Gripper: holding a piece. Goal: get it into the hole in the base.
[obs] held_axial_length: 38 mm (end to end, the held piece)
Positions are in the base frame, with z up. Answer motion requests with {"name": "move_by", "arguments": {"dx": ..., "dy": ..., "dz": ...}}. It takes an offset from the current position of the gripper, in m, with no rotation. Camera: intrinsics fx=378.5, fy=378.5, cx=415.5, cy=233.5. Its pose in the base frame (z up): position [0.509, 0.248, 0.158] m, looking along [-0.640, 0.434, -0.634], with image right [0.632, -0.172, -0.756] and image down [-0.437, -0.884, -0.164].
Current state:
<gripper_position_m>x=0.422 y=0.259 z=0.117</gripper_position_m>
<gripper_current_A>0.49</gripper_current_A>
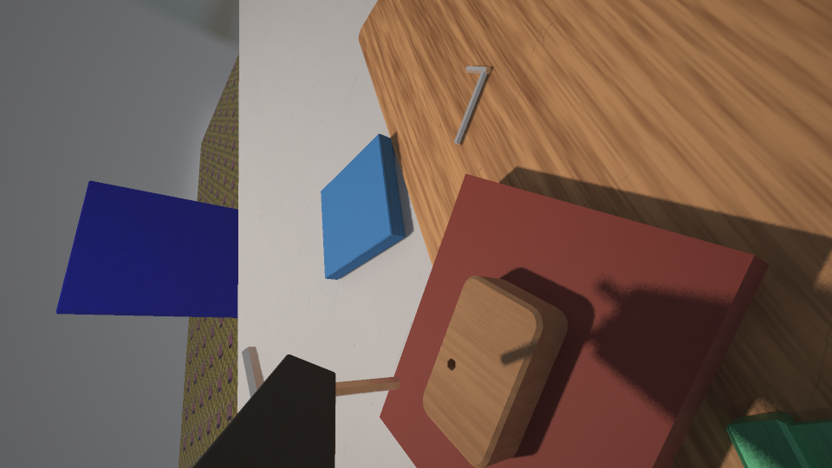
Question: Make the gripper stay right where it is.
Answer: {"name": "move_by", "arguments": {"dx": 0.000, "dy": 0.000, "dz": 0.000}}

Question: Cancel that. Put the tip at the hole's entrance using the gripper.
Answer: {"name": "move_by", "arguments": {"dx": -0.004, "dy": 0.004, "dz": -0.026}}
